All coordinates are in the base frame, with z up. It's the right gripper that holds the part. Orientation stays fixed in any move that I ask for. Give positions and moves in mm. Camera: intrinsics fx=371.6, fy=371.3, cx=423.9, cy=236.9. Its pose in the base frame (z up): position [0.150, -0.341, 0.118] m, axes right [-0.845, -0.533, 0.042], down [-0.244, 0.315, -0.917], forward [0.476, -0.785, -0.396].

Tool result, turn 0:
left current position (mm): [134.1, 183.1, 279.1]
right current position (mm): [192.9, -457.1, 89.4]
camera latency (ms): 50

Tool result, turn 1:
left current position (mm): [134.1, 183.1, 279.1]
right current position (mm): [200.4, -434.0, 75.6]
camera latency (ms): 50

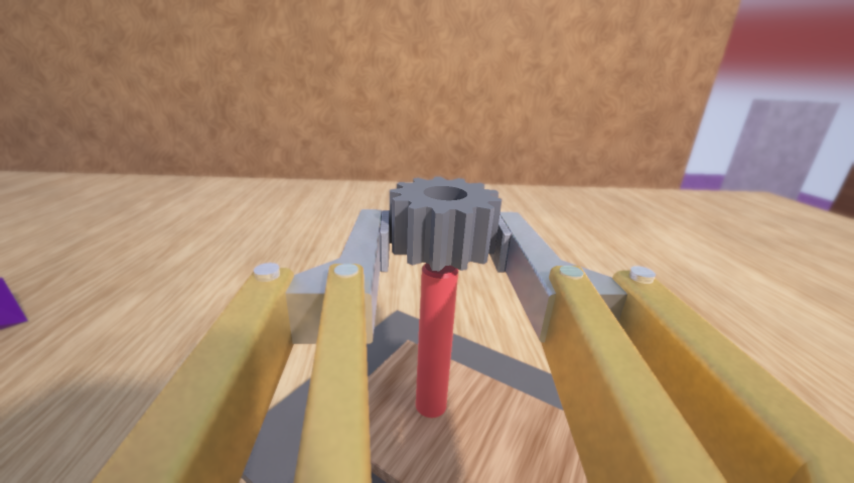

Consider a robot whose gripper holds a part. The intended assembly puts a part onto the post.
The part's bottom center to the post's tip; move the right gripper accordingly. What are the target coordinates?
[200.5, -434.1, 68.2]

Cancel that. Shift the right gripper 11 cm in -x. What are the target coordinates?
[90.4, -434.0, 75.6]
